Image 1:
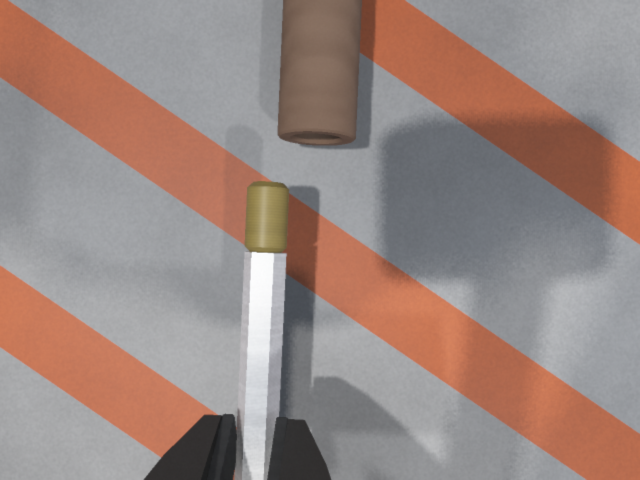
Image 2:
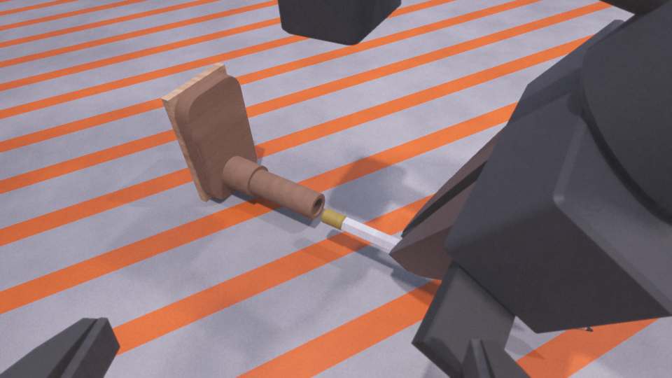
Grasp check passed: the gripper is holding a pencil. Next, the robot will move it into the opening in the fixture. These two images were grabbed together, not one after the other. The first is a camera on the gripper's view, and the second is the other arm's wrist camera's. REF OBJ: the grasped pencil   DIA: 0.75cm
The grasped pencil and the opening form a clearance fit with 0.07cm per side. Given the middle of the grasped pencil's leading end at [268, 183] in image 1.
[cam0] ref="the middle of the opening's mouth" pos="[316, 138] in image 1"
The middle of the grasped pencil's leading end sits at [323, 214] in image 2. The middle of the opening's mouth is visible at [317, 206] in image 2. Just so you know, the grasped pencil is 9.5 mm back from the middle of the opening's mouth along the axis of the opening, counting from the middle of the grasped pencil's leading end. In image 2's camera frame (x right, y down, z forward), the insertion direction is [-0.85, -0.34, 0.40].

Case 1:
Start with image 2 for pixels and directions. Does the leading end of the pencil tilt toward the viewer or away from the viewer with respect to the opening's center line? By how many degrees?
0°
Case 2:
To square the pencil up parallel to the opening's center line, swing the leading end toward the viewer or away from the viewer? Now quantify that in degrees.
0°
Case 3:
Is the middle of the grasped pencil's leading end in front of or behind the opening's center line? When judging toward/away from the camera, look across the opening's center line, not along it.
In front
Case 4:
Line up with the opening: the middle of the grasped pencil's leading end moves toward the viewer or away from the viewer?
Away
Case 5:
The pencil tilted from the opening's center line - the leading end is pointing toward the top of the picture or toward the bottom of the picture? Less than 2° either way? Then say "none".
none
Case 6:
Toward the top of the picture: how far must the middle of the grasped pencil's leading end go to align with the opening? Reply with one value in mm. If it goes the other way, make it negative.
+3
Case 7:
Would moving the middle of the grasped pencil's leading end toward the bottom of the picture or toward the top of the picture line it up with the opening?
Up
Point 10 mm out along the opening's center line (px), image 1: [314, 191]
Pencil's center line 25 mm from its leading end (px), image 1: [262, 322]
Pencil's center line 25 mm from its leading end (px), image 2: [367, 233]
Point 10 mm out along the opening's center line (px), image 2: [333, 213]
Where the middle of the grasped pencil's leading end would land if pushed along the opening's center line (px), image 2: [308, 208]
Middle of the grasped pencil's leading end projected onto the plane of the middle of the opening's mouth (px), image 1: [270, 129]
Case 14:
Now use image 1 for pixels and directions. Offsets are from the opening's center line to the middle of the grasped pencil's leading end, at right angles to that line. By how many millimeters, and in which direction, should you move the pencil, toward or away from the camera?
6 mm away from the camera
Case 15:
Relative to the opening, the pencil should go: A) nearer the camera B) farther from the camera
B
